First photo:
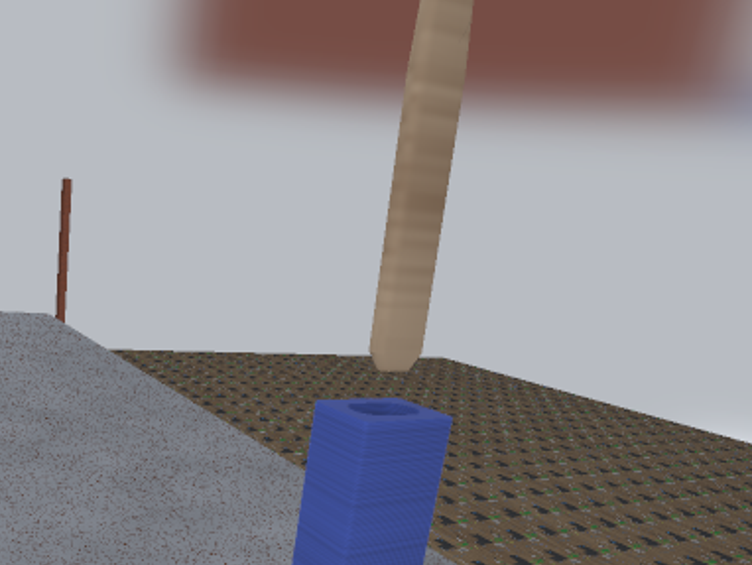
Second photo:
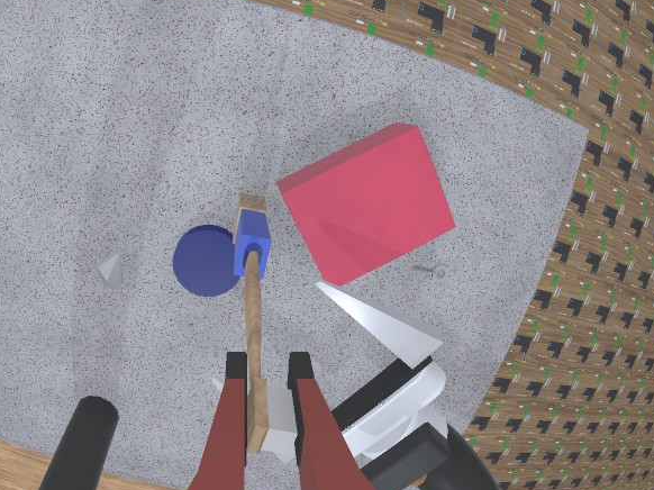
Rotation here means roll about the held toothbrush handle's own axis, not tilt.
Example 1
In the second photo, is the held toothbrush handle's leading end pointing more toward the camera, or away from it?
away
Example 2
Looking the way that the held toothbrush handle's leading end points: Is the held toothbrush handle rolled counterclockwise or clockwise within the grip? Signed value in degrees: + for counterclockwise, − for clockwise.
-14
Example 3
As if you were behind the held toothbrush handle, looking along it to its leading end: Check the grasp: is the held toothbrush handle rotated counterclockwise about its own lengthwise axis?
no
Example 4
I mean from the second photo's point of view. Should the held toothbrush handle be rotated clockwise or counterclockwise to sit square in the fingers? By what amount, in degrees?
counterclockwise, 14°
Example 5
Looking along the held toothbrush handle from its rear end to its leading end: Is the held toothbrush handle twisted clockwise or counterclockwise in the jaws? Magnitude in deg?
clockwise, 14°
